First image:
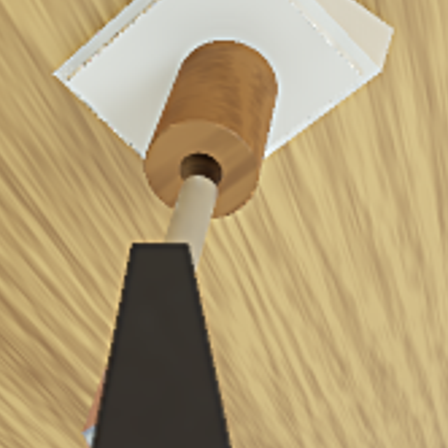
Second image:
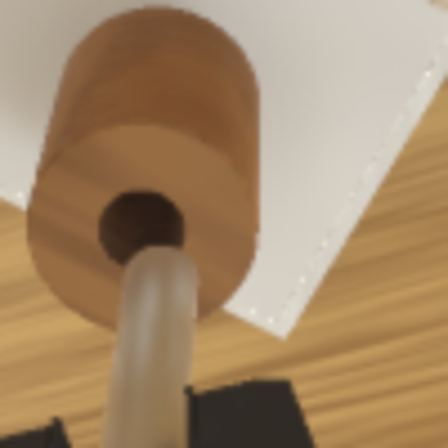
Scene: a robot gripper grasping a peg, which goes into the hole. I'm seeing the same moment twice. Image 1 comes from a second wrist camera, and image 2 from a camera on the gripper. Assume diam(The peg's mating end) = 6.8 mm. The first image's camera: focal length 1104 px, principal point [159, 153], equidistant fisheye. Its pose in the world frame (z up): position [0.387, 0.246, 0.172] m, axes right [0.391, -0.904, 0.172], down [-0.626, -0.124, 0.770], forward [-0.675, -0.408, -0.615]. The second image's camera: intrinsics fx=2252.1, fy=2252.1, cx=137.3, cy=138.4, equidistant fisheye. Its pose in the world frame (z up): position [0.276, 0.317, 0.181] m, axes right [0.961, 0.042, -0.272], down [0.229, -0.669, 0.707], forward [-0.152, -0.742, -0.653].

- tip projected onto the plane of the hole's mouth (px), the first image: [207, 163]
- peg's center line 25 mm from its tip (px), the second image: [147, 407]
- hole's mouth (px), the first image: [200, 172]
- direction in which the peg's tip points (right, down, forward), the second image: [0.05, -0.35, 0.93]
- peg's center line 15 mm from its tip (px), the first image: [184, 239]
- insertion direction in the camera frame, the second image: [0.05, -0.35, 0.93]

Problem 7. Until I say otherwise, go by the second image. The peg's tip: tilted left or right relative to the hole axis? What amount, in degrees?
0 deg
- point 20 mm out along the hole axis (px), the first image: [182, 231]
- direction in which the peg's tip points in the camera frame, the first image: [0.19, -0.51, 0.84]
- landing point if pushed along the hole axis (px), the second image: [165, 237]
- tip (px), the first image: [199, 191]
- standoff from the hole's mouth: 9.8 mm
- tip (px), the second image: [161, 279]
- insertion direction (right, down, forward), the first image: [0.19, -0.51, 0.84]
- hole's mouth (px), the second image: [141, 230]
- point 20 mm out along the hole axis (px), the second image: [129, 321]

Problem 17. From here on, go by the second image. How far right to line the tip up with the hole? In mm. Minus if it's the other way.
-2.3

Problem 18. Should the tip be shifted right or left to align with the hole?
left
